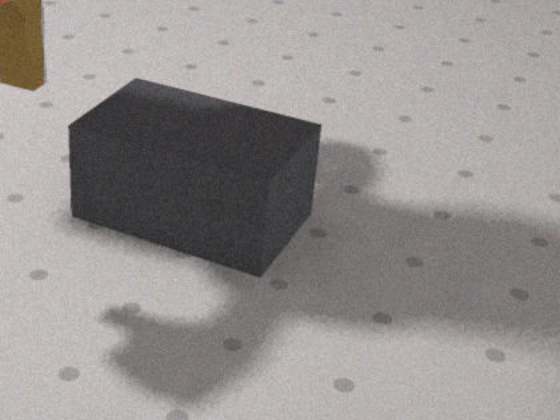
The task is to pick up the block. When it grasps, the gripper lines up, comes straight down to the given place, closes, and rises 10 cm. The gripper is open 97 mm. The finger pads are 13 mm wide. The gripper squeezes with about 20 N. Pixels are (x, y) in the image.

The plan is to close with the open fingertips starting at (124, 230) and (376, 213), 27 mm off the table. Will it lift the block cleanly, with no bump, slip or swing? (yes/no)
no
